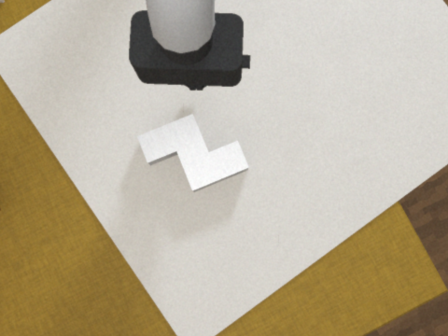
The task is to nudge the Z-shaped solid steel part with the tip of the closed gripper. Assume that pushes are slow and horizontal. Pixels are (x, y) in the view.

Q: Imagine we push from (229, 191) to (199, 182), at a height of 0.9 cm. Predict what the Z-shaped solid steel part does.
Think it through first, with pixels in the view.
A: In the view, it goes mostly left.
The center of mass is at (193, 153).
The push's line passes below the center of mass.
Pushing left, below the center of mass, turns it clockwise.
Answer: It slides, and turns clockwise by about 15° (seen from above).
